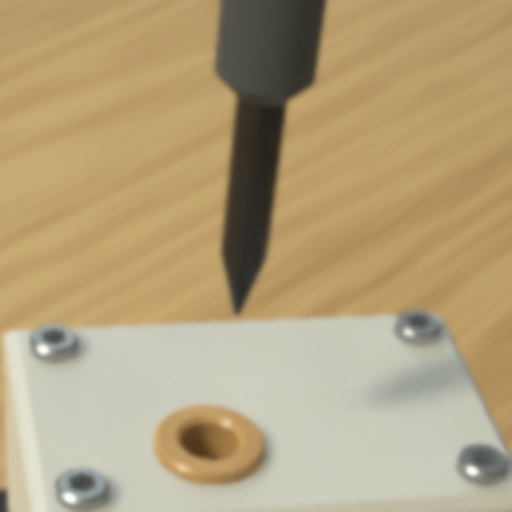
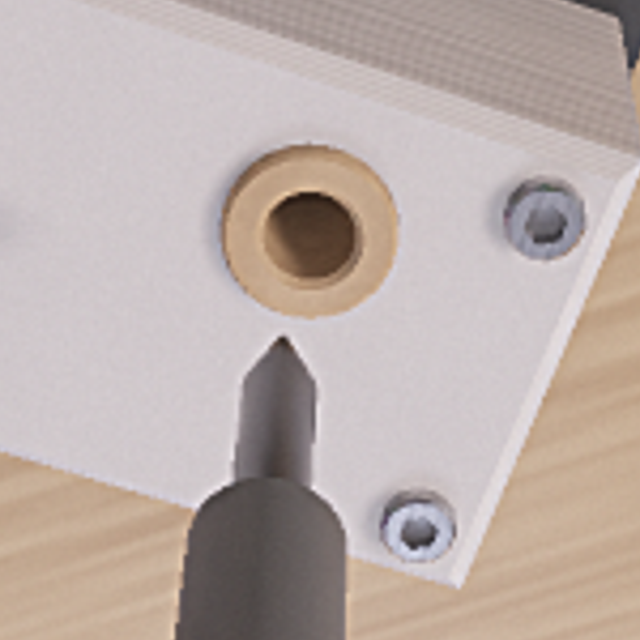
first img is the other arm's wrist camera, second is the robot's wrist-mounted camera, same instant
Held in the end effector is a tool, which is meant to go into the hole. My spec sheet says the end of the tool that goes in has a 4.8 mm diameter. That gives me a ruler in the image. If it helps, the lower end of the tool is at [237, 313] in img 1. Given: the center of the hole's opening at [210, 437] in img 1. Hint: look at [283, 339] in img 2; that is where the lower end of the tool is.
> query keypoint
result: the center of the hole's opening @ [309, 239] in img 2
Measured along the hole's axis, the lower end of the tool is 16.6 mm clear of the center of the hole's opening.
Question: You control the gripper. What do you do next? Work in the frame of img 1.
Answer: Shift the tool 0.13 cm left. Then guide it straight in.
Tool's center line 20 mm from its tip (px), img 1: [257, 133]
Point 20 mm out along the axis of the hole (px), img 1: [227, 285]
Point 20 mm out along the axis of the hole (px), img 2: [301, 371]
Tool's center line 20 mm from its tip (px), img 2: [271, 495]
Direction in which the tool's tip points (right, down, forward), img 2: [0.03, -0.63, 0.78]
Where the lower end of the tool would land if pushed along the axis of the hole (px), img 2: [291, 232]
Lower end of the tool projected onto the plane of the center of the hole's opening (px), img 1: [222, 437]
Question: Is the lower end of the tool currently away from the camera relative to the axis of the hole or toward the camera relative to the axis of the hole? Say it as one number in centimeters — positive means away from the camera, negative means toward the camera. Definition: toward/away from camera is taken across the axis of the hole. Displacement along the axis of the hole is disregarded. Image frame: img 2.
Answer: -0.04
